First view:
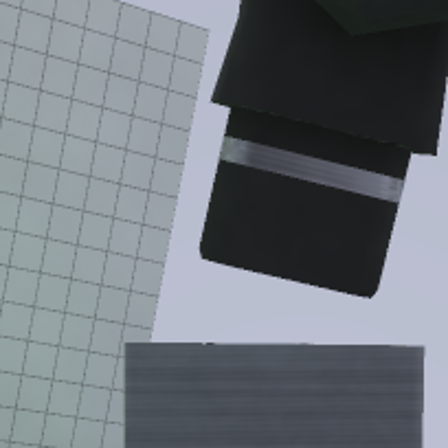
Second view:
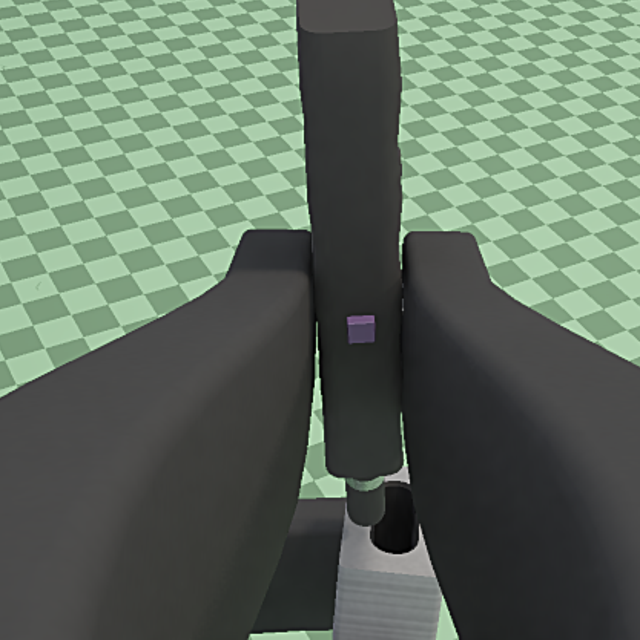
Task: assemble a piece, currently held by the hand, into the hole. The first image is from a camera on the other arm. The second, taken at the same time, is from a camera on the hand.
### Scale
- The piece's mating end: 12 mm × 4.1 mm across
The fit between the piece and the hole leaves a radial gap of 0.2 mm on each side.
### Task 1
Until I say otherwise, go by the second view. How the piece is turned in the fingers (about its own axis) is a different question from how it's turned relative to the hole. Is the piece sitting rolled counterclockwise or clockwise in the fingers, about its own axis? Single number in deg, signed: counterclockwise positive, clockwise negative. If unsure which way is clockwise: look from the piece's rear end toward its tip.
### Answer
+4.2
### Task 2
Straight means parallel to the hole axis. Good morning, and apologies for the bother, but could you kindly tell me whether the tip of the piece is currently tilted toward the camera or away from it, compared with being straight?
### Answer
Away
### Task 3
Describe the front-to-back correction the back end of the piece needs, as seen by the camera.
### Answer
Leaning away from the camera
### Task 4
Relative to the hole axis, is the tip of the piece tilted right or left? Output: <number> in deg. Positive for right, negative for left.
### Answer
+5.0
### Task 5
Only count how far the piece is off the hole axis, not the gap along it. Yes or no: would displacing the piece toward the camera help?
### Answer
No
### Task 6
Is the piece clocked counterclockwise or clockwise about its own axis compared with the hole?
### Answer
Counterclockwise
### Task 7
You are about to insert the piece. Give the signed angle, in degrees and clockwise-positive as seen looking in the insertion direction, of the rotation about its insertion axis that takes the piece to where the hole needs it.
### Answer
+8.0°
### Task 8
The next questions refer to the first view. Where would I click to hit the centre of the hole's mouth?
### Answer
(274, 343)
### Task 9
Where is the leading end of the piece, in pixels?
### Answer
(287, 278)
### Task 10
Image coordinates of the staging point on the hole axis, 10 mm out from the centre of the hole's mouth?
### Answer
(276, 192)
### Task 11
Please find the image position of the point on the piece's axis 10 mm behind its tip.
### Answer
(323, 123)
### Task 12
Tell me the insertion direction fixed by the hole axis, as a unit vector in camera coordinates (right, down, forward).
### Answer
[-0.01, 0.99, 0.11]
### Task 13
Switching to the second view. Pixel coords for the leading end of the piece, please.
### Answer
(363, 486)
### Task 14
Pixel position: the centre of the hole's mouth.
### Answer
(395, 515)
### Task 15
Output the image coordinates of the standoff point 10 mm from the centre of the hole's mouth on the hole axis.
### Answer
(404, 443)
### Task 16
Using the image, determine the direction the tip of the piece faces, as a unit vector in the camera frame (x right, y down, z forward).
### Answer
[0.02, 0.78, 0.63]
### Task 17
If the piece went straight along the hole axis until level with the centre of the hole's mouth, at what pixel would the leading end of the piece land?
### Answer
(360, 516)
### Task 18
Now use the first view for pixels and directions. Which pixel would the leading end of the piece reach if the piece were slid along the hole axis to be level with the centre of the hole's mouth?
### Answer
(286, 344)
